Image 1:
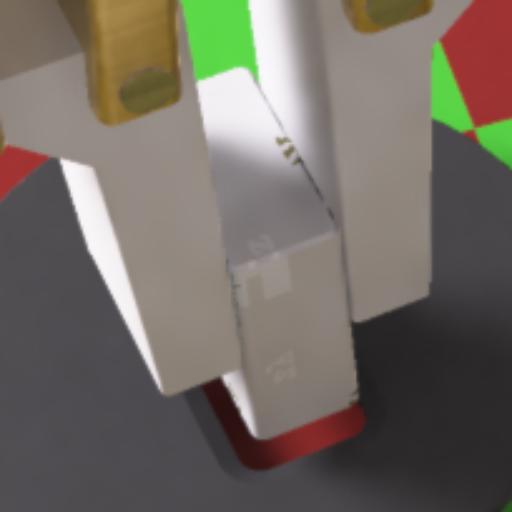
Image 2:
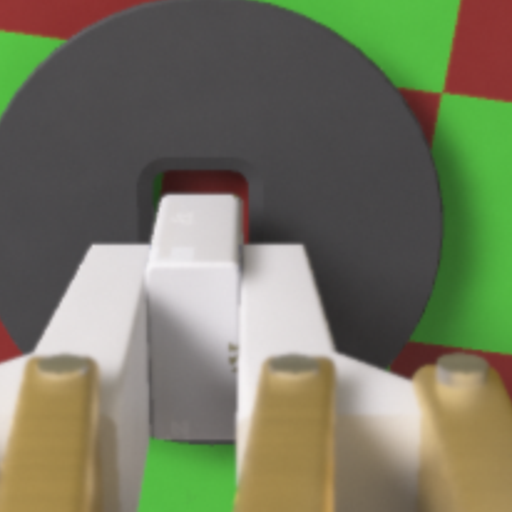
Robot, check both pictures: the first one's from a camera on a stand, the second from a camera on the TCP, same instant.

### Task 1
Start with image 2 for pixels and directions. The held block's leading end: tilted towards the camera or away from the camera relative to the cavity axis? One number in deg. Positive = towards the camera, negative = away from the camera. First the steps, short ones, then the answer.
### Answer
If it were straight, the held block would be seen about 20° from end-on
It's seen about 20° from end-on
Its tail end leans 20 - 20 = 0°
So: 0
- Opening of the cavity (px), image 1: (261, 355)
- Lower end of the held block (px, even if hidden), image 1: (265, 340)
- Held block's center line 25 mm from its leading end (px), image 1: (240, 174)
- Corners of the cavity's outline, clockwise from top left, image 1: (153, 290), (274, 244), (373, 422), (247, 473)
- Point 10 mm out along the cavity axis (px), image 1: (251, 292)
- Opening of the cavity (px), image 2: (201, 258)
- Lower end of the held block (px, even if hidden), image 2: (202, 274)
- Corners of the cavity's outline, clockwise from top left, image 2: (151, 171), (248, 171), (248, 341), (156, 341)
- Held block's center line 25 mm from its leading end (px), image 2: (194, 349)
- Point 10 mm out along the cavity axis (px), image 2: (198, 284)
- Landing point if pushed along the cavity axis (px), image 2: (203, 265)
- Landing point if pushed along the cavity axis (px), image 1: (268, 361)
